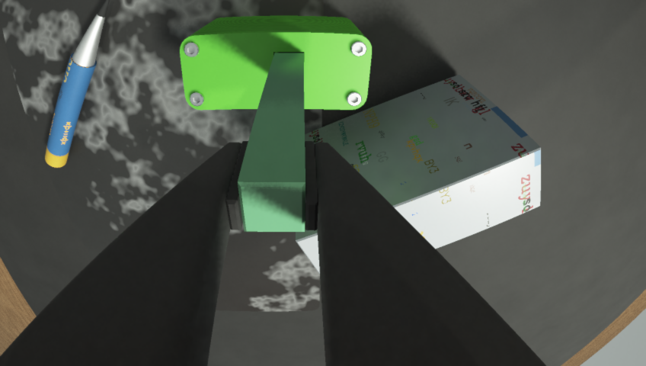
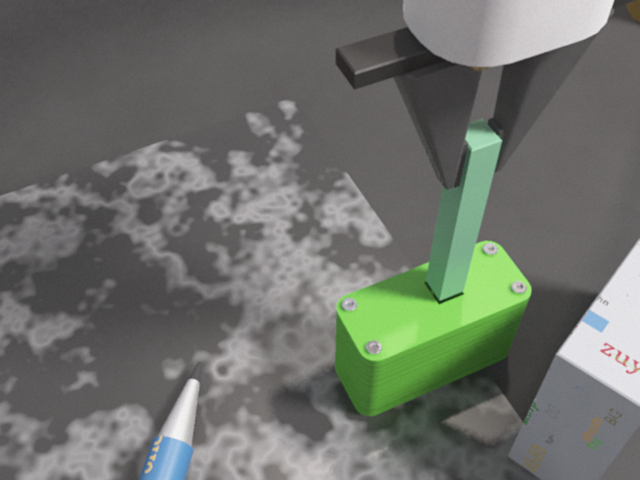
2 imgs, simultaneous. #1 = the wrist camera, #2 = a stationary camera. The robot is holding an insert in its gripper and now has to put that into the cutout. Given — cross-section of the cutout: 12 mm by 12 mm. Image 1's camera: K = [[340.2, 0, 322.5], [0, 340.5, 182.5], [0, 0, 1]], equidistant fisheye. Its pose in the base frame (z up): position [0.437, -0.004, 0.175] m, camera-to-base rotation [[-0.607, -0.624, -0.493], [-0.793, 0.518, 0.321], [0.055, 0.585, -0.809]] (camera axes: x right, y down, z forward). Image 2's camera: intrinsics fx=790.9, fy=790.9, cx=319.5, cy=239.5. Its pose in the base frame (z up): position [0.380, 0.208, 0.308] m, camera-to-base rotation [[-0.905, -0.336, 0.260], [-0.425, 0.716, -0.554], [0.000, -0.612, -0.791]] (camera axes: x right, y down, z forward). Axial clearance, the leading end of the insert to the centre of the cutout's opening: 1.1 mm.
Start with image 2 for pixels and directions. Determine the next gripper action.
It's lined up and straight, so push it straight in.
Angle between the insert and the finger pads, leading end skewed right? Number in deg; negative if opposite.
0
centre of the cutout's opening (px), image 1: (288, 66)
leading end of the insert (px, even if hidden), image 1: (289, 66)
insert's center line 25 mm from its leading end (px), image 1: (286, 87)
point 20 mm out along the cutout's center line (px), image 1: (286, 82)
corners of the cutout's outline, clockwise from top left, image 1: (273, 51), (304, 51), (303, 80), (273, 80)
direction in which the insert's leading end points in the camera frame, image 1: [-0.05, -0.59, 0.81]
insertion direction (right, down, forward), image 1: [-0.06, -0.59, 0.81]
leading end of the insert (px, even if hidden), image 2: (444, 285)
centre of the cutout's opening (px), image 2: (444, 288)
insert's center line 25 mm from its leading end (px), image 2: (452, 248)
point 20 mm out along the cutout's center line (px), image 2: (450, 258)
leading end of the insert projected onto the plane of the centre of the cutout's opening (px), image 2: (444, 287)
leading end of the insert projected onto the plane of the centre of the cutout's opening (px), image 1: (289, 65)
